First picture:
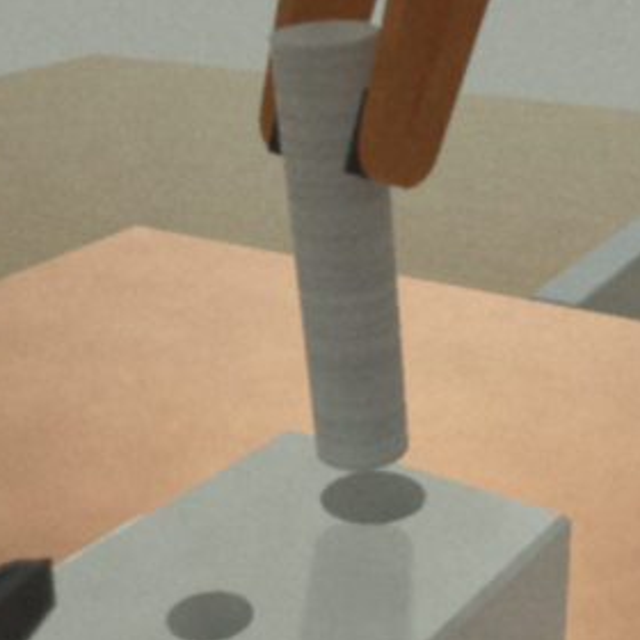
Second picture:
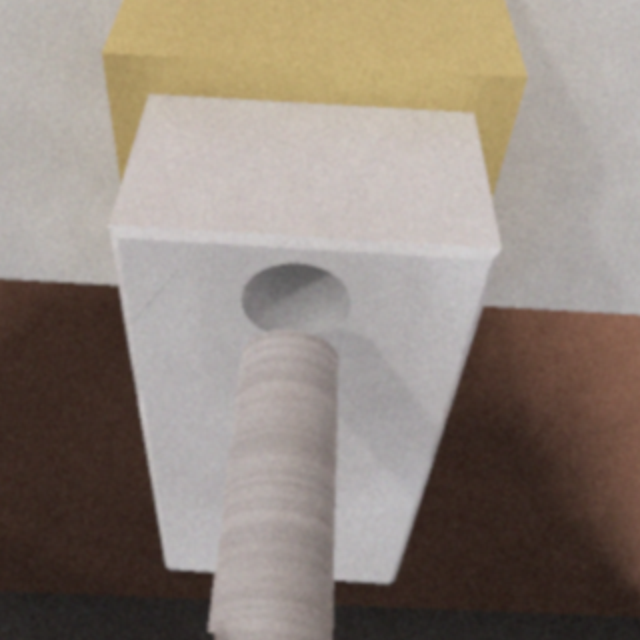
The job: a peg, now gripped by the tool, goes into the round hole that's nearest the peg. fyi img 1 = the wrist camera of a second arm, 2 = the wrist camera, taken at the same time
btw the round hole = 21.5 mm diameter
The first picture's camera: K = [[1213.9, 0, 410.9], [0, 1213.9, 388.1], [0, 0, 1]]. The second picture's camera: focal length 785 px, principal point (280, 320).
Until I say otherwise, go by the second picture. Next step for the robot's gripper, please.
Tilt the peg's tail end 4° towards the camera, pivoting on its leading end. Shift the peg 0.002 m towards the camera. Then push it straight in.
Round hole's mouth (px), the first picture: (373, 496)
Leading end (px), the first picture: (362, 446)
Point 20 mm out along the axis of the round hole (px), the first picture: (370, 407)
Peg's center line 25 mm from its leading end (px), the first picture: (352, 331)
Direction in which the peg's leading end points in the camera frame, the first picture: [0.06, 0.88, 0.47]
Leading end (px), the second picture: (290, 359)
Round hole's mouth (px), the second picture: (295, 303)
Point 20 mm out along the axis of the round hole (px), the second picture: (291, 384)
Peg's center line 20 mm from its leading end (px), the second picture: (283, 454)
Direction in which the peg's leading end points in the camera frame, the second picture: [0.07, -0.78, 0.62]
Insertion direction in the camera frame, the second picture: [0.05, -0.74, 0.68]
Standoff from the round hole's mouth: 0.012 m
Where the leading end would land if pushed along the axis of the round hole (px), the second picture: (293, 311)
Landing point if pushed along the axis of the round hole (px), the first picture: (364, 501)
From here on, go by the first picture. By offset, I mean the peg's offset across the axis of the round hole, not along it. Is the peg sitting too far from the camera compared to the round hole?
No
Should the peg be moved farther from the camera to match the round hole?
Yes
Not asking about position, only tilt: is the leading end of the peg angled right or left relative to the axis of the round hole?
Right
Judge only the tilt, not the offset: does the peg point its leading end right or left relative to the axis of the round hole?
Right
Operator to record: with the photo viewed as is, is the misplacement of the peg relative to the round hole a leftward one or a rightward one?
Leftward
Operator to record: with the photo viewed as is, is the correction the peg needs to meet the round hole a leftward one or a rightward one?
Rightward
